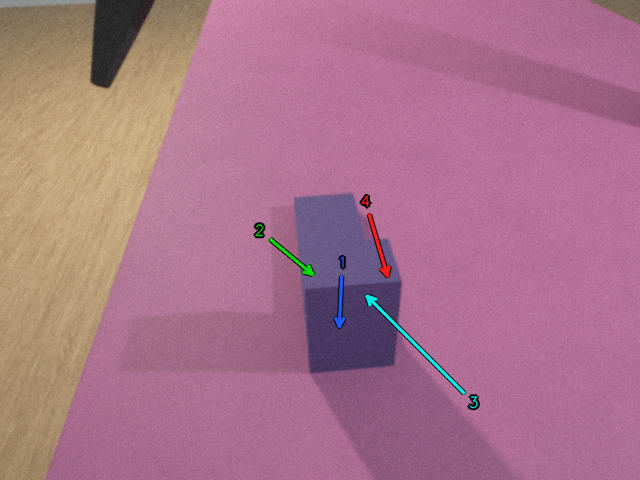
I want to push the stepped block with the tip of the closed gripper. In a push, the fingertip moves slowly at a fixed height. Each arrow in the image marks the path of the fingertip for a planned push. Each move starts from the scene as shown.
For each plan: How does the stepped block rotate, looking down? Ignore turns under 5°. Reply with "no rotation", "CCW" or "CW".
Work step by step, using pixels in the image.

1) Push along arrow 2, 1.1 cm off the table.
Center of mass: [340, 279]
Path: [270, 239] to [312, 274]
Looking along the push, its line passes 0.3 cm right of the center of mass.
The fingertip meets that side 57° from head-on, so it slides along it, and the force ends up left of the center of mass.
That turns it clockwise.
Answer: CW

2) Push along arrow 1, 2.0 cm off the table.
Center of mass: [340, 279]
Path: [341, 276] to [339, 326]
The line of the push goes through the center of mass.
That leaves almost no lever to turn it.
Answer: no rotation
